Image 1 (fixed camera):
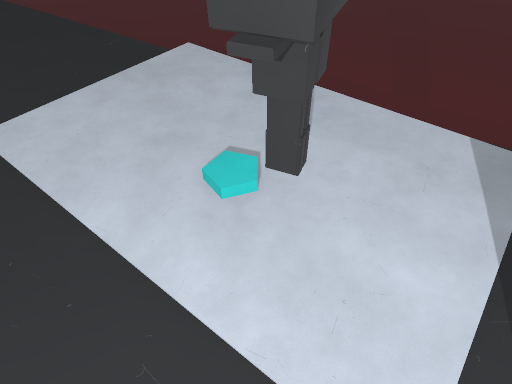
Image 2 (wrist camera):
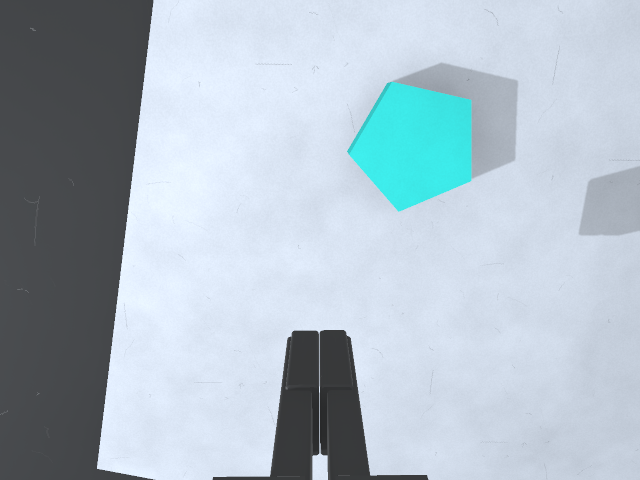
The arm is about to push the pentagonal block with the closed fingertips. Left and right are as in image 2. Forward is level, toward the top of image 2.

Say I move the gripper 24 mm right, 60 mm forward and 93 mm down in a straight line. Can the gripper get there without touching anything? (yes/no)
no
